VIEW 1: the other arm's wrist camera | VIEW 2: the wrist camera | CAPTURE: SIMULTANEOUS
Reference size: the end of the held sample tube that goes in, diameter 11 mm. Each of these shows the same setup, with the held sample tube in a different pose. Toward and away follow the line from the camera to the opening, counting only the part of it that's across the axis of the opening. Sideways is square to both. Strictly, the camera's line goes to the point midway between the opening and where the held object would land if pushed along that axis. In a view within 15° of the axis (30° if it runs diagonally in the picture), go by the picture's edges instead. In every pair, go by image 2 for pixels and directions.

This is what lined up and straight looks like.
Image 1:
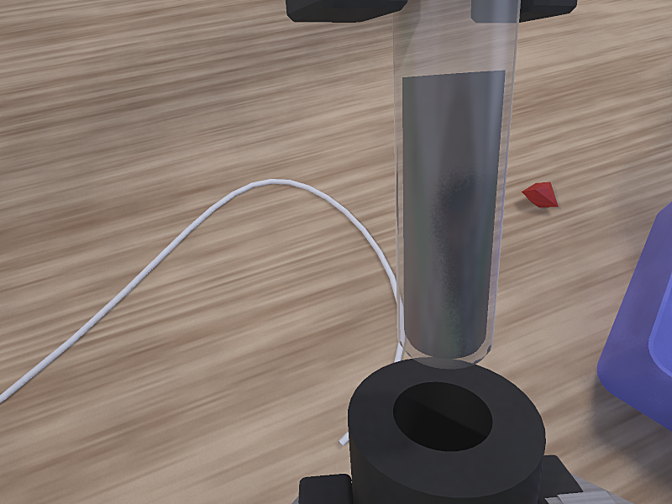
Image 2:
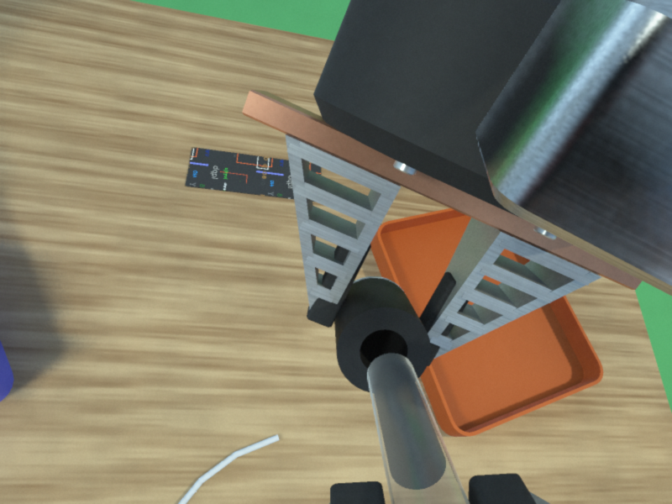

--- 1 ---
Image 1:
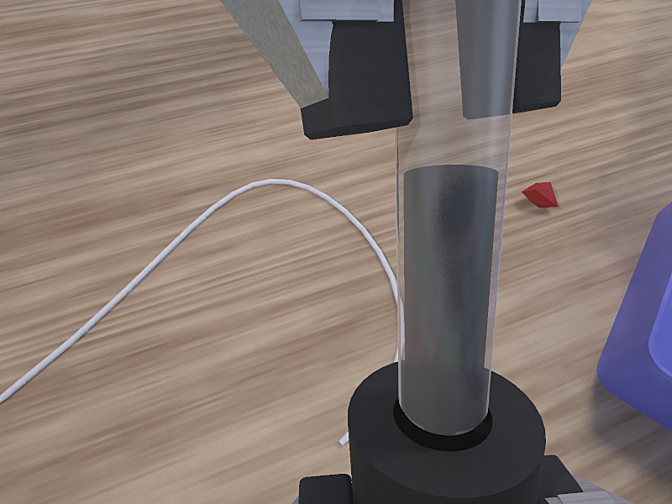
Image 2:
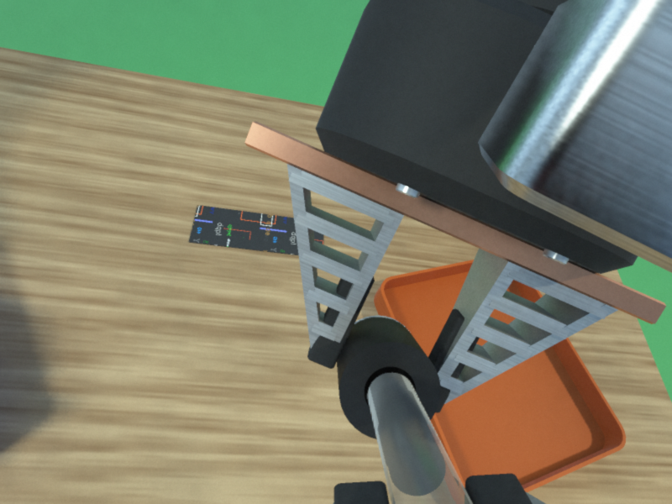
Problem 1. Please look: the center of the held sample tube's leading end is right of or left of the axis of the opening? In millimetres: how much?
left, 0.1 mm
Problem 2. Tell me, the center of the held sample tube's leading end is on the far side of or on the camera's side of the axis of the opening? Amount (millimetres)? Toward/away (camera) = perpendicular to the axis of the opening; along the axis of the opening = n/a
0.0 mm
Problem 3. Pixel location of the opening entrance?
[390, 391]
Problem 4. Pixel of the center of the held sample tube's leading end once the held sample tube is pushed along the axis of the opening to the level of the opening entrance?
[389, 391]
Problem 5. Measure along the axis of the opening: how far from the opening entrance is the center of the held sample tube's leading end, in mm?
1.1 mm

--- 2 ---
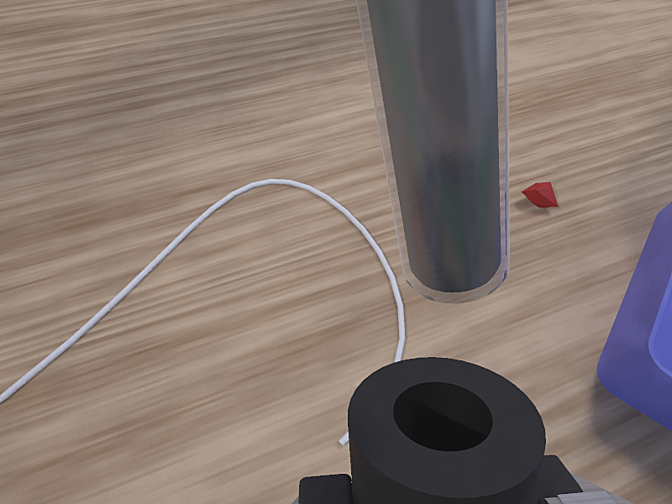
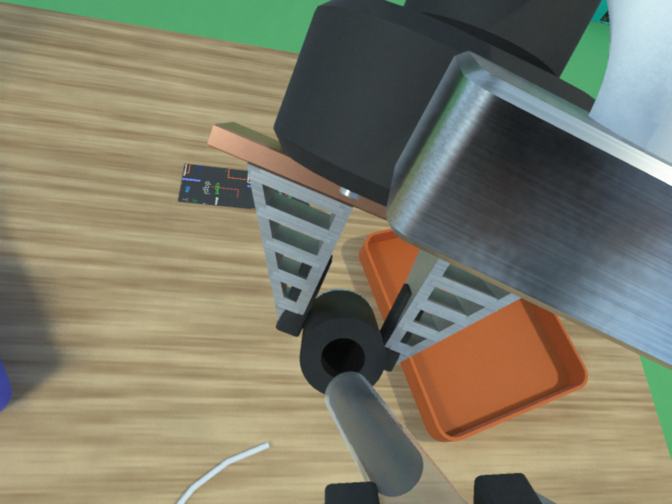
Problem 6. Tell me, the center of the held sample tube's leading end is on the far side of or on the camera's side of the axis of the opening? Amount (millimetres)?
camera's side, 1.5 mm
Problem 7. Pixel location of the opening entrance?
[342, 358]
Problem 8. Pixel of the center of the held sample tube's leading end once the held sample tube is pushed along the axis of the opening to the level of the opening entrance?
[342, 353]
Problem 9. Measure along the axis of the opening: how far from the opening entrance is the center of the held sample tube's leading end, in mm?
20.2 mm

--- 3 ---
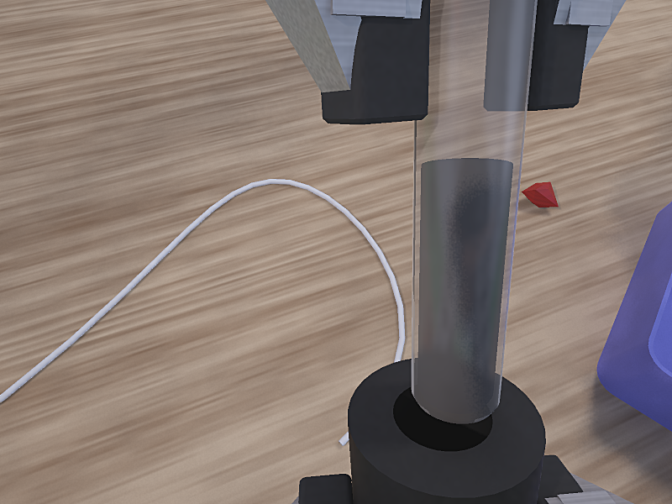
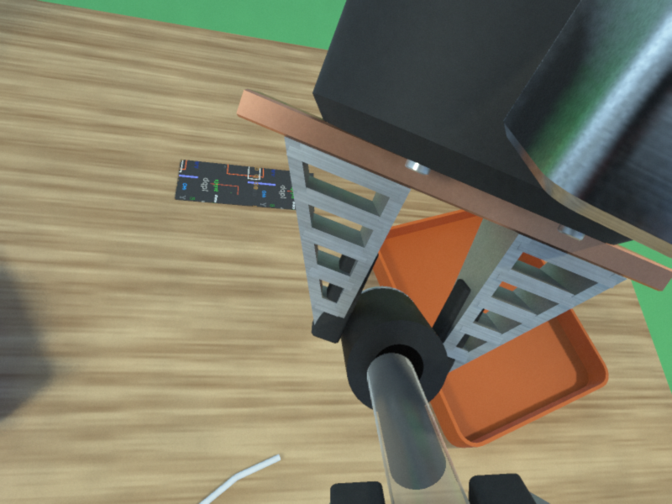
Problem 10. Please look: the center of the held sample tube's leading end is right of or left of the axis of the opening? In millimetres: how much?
left, 2.0 mm
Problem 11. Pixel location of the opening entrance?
[397, 368]
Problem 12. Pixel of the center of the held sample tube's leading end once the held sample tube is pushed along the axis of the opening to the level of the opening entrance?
[388, 369]
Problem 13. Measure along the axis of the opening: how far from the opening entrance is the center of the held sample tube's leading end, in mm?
1.6 mm

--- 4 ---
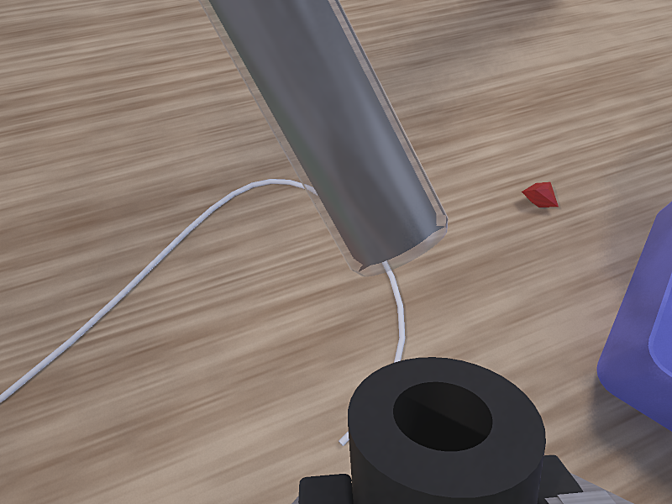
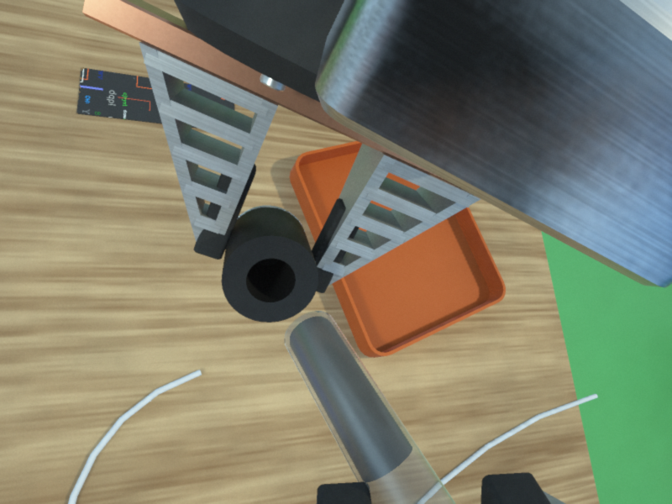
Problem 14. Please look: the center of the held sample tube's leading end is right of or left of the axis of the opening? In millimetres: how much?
right, 6.2 mm
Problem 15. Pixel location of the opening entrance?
[271, 280]
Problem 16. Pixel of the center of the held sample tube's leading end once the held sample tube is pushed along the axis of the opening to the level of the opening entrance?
[295, 277]
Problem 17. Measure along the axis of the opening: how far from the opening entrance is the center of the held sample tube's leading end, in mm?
23.9 mm

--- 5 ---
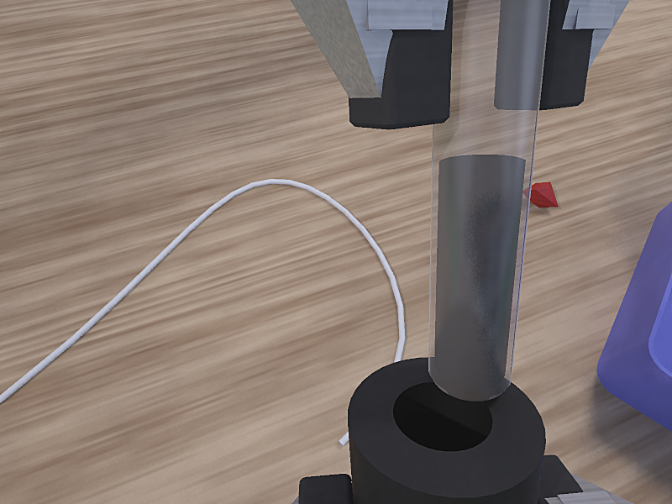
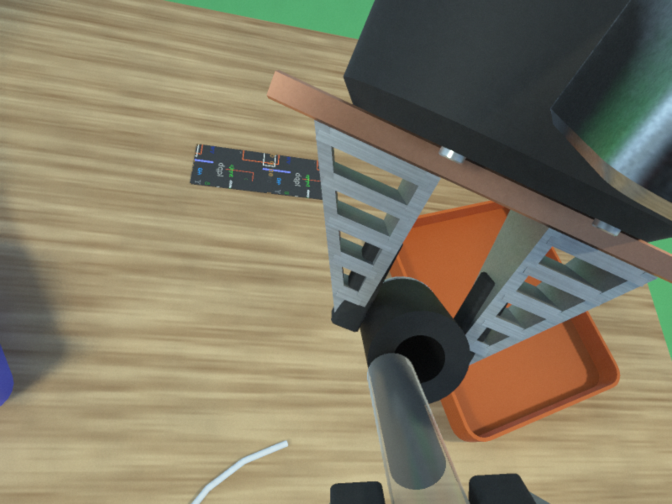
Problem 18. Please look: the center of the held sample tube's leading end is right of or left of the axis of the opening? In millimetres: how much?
left, 7.3 mm
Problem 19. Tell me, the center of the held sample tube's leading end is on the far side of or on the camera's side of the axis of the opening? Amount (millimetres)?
far side, 0.1 mm
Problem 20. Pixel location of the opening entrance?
[419, 359]
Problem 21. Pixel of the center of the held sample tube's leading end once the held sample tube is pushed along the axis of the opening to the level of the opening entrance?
[389, 370]
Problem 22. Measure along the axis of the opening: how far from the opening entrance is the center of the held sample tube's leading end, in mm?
1.1 mm
